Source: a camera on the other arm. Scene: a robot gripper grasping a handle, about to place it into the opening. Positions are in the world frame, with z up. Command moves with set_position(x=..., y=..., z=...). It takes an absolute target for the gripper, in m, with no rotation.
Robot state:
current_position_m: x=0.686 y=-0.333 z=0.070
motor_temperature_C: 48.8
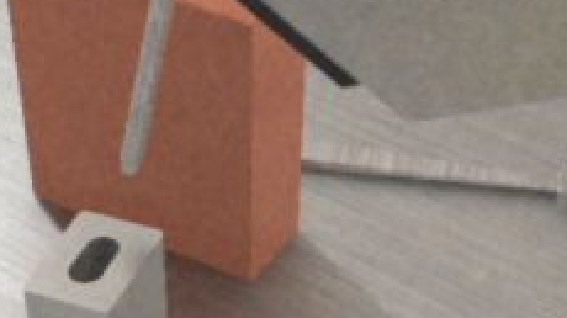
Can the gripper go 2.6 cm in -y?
set_position(x=0.686, y=-0.359, z=0.070)
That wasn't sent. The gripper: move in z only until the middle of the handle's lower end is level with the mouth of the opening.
set_position(x=0.686, y=-0.333, z=0.058)
